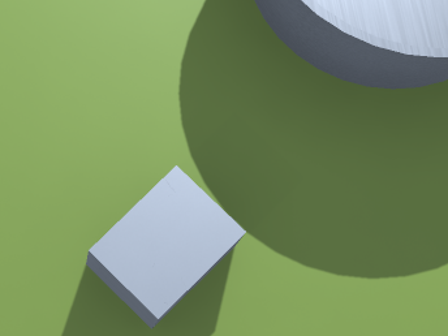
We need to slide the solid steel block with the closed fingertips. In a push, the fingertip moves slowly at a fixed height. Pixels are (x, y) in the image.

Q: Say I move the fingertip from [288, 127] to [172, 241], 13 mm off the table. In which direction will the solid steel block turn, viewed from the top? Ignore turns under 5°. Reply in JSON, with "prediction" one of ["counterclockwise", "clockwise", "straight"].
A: {"prediction": "straight"}
